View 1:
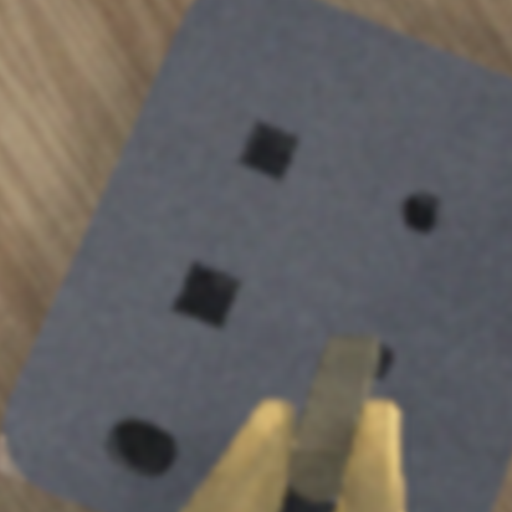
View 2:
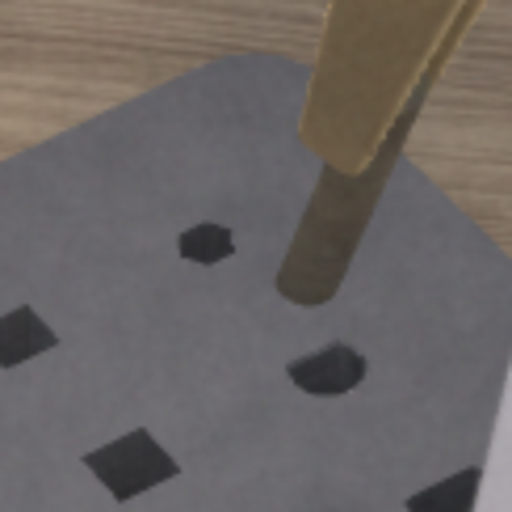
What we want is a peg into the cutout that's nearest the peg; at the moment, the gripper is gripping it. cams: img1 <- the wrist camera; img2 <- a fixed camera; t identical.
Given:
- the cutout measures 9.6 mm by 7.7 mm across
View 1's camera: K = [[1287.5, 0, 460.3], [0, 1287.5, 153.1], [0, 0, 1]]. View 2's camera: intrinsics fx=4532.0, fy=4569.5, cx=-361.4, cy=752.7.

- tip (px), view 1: x=352, y=349
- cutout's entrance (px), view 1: x=364, y=357
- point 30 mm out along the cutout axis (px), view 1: x=373, y=353
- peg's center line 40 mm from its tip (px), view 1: x=327, y=444
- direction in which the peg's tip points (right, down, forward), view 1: [0.00, -0.17, 0.99]
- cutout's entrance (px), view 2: x=326, y=366
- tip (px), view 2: x=306, y=275
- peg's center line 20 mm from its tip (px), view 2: x=340, y=197
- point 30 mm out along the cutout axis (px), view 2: x=325, y=196
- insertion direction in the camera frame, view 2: [0.12, 0.64, 0.76]
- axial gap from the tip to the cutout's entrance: 18.3 mm
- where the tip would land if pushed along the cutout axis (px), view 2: x=307, y=377
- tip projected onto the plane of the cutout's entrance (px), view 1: x=348, y=351
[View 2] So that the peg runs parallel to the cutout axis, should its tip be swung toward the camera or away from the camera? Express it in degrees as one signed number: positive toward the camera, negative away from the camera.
17
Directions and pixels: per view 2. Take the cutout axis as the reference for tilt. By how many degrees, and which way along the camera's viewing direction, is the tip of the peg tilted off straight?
17° away from the camera
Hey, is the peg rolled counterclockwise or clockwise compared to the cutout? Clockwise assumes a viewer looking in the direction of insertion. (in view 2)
counterclockwise
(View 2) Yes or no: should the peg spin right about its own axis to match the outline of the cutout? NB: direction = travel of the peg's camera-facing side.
no
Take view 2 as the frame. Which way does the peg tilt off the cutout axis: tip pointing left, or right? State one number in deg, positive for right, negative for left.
-12
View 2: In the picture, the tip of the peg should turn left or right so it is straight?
right
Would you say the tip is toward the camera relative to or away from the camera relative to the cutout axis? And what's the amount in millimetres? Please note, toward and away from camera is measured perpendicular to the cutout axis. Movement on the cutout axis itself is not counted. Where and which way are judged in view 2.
toward, 1.8 mm
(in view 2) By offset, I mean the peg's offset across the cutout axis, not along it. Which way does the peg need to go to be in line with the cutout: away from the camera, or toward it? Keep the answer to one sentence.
It needs to go away from the camera.
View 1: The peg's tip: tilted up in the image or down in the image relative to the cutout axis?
up
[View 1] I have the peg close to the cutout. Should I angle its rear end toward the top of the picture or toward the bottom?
Top
